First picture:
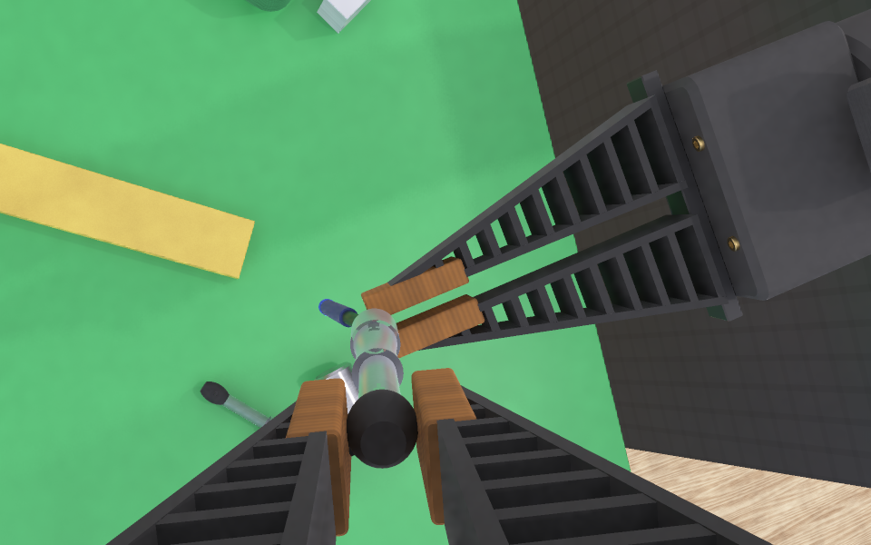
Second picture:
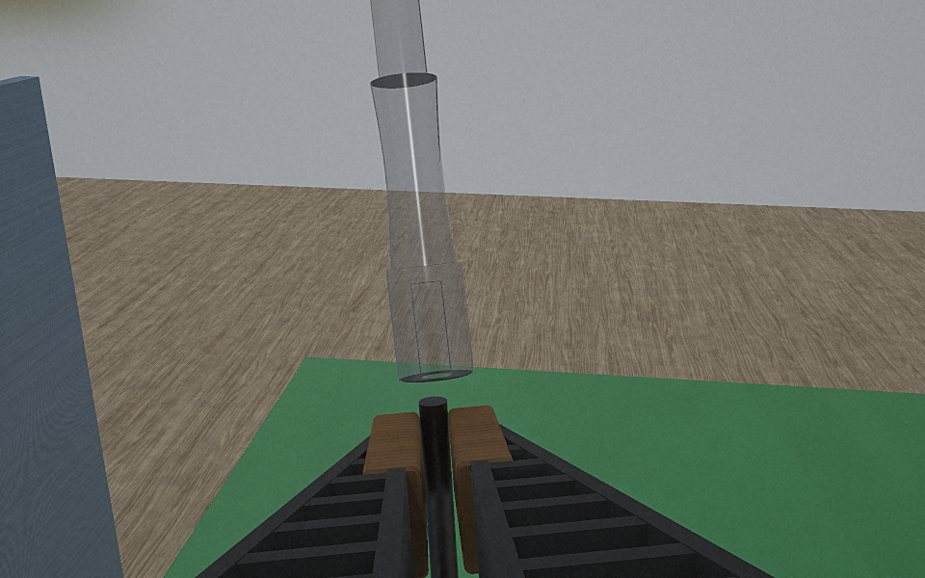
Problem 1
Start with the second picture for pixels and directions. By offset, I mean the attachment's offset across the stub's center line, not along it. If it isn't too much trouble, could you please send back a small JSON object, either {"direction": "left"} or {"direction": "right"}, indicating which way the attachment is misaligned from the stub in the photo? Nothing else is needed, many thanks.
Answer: {"direction": "right"}
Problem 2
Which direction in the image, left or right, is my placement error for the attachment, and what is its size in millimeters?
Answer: Right, 1 mm
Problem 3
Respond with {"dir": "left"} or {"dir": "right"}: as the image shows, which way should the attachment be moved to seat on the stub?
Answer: {"dir": "left"}
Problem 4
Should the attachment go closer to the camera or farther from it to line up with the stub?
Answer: Closer
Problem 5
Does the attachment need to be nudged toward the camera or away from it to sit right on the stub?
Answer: Toward it
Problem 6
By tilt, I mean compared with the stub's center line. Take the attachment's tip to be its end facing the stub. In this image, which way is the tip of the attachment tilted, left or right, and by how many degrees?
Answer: Right, 2 degrees
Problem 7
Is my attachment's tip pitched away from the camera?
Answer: No.
